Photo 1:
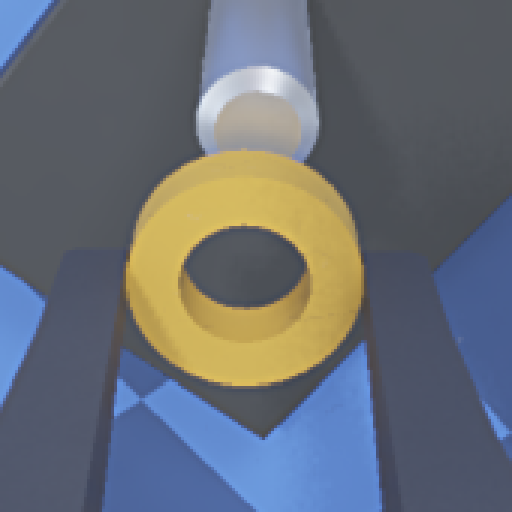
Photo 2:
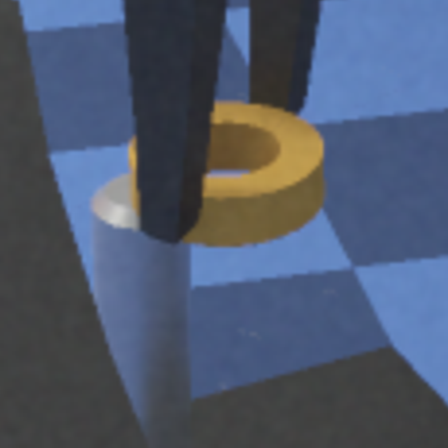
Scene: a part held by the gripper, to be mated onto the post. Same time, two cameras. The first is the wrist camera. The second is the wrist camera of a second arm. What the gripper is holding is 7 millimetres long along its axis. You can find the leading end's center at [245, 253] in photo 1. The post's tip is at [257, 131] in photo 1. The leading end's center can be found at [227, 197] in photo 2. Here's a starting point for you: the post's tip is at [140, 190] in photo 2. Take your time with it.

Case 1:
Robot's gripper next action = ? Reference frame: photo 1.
Tilt the part's tail end 2° away from the camera, pivoting on its leading end. Move the part 1.1 mm right and 13.4 mm toward the camera. Then guide it straight on.
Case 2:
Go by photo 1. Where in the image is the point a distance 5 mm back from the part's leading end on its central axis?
[245, 274]
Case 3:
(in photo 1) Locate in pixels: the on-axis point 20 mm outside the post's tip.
[257, 216]
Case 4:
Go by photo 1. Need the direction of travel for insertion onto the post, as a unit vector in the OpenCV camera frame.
[-0.03, -0.50, 0.87]
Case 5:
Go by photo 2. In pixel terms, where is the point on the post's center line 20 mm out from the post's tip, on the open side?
[138, 61]
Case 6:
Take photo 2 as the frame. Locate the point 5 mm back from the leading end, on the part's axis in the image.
[226, 165]
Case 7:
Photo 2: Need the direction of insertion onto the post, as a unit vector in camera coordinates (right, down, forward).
[0.04, 0.88, 0.47]
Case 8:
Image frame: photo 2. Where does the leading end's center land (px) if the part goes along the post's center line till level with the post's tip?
[227, 218]
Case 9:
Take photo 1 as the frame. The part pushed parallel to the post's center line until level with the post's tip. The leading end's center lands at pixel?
[245, 240]
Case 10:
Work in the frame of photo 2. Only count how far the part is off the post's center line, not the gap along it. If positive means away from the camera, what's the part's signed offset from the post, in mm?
-7.0 mm
